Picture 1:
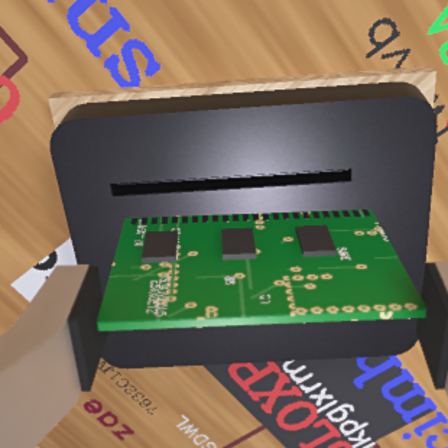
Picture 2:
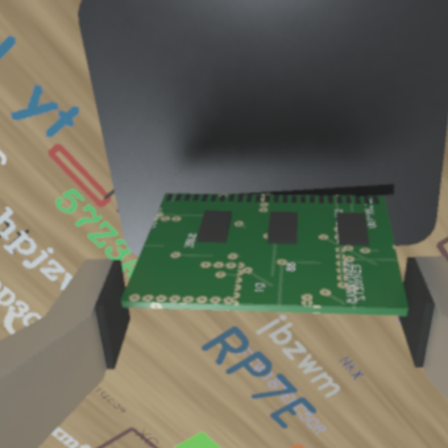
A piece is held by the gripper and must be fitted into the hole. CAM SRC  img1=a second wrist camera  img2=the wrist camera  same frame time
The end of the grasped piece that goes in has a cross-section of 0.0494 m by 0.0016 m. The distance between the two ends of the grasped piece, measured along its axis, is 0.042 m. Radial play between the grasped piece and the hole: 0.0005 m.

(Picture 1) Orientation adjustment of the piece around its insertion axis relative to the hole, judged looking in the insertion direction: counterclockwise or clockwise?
counterclockwise
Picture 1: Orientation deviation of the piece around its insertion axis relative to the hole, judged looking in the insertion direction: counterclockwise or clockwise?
clockwise
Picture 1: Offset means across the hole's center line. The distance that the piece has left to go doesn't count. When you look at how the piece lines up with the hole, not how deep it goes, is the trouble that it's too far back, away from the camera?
Yes
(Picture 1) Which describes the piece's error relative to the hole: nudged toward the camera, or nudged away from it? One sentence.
It's nudged away from the camera.
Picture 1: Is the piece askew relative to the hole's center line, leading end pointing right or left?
Left
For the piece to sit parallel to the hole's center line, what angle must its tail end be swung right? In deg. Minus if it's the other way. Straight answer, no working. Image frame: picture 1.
-3
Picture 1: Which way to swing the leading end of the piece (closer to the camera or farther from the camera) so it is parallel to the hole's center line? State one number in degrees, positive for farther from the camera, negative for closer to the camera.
-4
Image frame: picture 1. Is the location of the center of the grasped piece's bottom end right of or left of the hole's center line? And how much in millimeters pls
Right, 4.2 mm
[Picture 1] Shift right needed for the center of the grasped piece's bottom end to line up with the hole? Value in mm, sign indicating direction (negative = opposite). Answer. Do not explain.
-4.2
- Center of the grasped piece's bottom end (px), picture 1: (248, 217)
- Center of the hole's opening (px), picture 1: (230, 182)
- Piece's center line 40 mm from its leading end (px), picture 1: (262, 314)
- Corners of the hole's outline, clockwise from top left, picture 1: (110, 184), (351, 169), (351, 181), (112, 196)
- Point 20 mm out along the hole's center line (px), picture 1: (226, 224)
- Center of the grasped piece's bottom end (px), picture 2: (273, 197)
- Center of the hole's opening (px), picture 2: (288, 196)
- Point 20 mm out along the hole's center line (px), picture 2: (292, 233)
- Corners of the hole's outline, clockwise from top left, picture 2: (185, 197), (394, 184), (393, 194), (186, 207)
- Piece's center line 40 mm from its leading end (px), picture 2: (262, 302)
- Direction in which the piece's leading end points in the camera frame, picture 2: [0.08, -0.61, 0.79]
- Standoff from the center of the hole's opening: 9.1 mm
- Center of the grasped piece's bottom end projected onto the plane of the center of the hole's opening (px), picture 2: (272, 182)
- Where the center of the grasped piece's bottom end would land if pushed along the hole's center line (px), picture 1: (249, 198)
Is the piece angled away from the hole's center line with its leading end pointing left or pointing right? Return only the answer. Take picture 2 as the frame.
Right
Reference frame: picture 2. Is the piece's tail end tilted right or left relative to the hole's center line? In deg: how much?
Left, 4°
